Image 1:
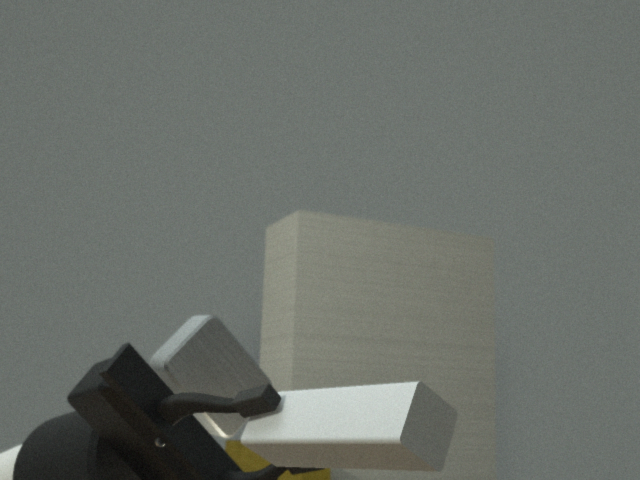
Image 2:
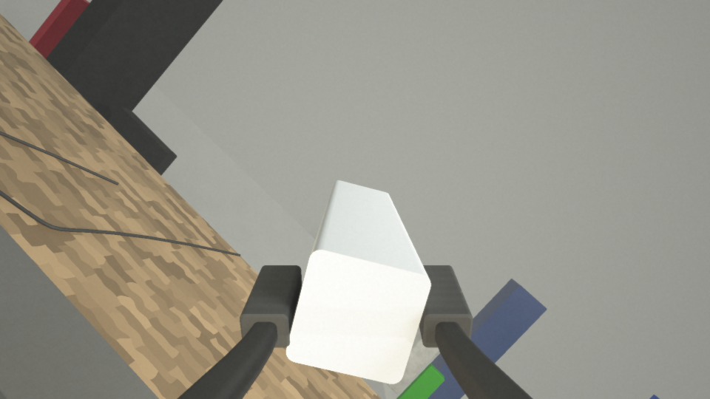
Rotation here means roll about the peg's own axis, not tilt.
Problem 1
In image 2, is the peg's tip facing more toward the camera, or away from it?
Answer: away

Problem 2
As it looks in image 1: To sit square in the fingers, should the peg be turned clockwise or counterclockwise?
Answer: clockwise

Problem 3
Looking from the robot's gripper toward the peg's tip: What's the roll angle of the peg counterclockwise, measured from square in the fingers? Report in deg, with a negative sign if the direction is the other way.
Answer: -14.8
